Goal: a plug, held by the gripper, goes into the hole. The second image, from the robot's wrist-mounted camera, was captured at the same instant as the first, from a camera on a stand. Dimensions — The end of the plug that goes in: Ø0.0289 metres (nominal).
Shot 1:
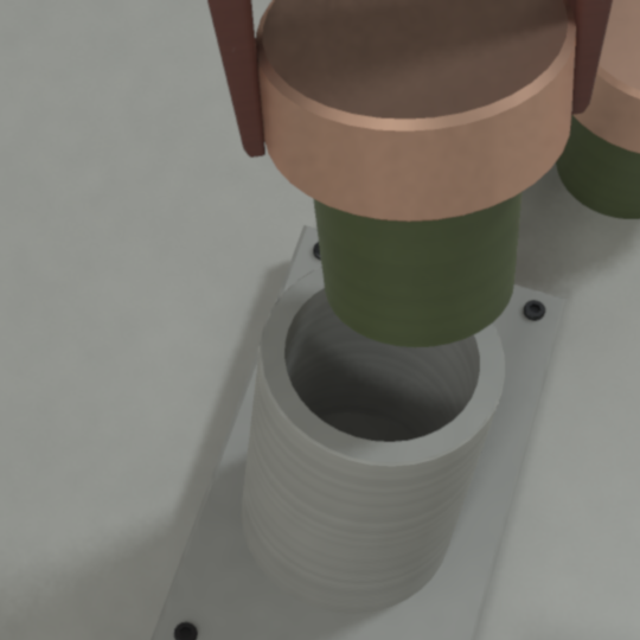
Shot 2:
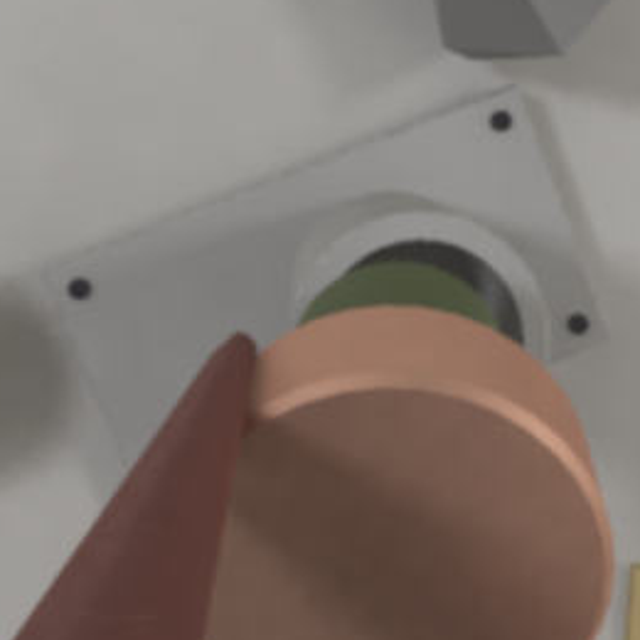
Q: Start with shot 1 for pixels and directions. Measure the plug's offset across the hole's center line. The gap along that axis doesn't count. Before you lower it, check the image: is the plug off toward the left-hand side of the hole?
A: No
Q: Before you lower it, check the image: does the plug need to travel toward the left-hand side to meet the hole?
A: Yes
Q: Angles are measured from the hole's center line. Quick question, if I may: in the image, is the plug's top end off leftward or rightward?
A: It is off 10° leftward.
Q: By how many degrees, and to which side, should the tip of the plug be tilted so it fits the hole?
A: 10° to the left
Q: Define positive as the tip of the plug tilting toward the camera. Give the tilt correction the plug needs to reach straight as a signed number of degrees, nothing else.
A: -11
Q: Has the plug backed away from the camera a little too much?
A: Yes
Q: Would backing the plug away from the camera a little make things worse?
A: Yes
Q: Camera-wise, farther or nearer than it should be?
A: Farther
